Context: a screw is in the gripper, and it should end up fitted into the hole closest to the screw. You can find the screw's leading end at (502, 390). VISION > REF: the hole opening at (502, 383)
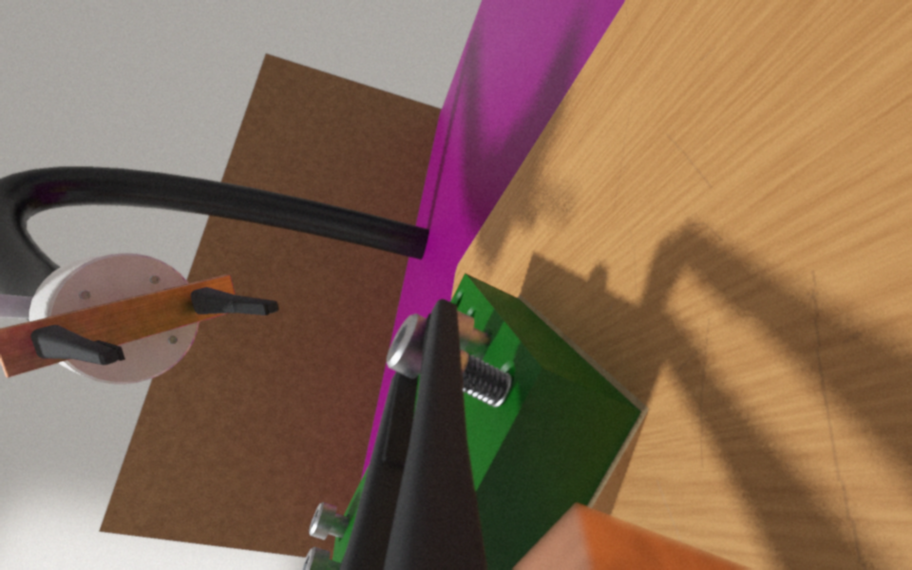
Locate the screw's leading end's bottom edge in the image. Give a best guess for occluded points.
(494, 406)
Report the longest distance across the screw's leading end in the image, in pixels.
35 px
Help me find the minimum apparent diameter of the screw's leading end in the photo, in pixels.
14 px
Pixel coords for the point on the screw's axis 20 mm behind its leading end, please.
(439, 358)
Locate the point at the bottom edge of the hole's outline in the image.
(495, 401)
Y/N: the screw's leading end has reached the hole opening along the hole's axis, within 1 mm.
Yes
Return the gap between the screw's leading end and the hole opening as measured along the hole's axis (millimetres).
0.5 mm
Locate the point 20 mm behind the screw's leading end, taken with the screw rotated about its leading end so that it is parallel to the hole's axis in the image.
(436, 363)
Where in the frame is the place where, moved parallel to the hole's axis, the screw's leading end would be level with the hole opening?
(503, 391)
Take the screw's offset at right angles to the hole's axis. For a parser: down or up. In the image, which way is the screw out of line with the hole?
down
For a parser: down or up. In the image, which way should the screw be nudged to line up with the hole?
up
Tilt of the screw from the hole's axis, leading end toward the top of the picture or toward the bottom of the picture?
Down
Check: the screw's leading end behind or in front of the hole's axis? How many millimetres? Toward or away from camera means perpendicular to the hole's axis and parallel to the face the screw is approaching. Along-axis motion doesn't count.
In front, 3.0 mm
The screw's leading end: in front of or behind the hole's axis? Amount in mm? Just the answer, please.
In front, 3.0 mm
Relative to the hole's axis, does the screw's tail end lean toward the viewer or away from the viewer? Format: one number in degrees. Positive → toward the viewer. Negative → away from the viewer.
1.8
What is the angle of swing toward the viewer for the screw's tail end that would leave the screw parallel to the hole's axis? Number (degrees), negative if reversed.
-1.8
